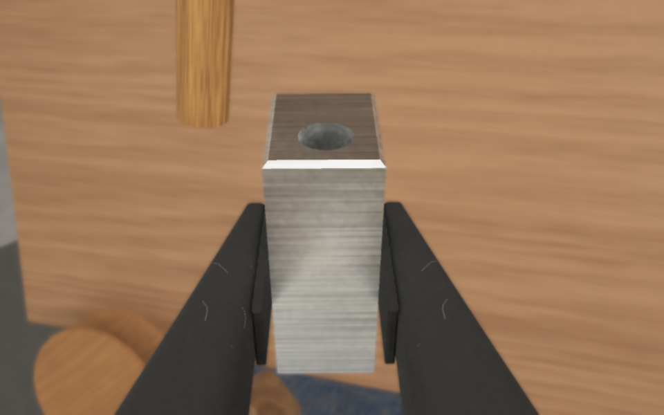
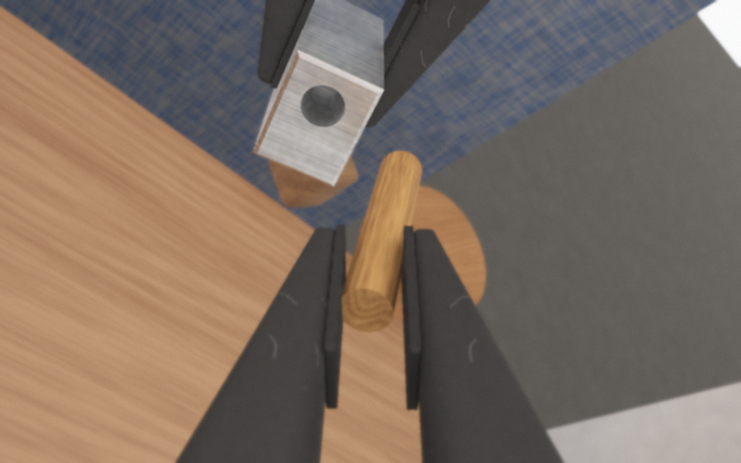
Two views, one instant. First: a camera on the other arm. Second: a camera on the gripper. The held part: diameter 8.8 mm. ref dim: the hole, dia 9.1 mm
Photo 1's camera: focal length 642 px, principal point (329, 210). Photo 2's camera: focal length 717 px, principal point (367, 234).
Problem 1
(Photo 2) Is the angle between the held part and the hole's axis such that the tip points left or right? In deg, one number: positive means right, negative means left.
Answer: 8
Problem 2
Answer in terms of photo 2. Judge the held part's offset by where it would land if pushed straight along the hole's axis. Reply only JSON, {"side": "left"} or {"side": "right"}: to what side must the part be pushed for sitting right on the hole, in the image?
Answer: {"side": "left"}
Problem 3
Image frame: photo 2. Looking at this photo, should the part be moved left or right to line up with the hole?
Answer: It should be moved left.
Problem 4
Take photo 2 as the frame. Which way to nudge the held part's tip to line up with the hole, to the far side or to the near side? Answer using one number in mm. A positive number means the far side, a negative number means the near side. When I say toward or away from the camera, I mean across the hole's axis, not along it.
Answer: -13
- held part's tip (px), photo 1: (202, 116)
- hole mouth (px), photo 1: (325, 135)
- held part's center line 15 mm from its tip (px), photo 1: (204, 28)
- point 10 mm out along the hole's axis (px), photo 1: (325, 78)
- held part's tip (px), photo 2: (401, 169)
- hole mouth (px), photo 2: (322, 106)
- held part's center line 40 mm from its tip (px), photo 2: (372, 281)
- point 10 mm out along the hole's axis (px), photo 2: (319, 127)
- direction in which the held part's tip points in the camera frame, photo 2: [0.16, -0.54, 0.83]
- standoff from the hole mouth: 1 mm
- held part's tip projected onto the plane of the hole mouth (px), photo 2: (401, 167)
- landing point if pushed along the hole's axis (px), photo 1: (203, 120)
